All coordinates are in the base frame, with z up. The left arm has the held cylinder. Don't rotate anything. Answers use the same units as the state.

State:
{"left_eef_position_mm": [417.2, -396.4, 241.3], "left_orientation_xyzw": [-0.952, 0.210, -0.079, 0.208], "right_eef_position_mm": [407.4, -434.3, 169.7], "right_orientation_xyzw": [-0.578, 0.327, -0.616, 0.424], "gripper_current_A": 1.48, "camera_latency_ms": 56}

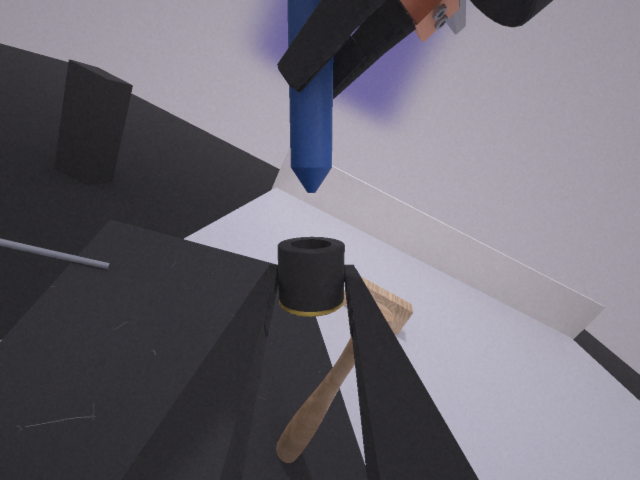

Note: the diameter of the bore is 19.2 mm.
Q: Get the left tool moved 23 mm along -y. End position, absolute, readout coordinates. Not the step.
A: [417.2, -419.4, 241.3]
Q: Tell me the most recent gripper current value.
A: 1.48 A
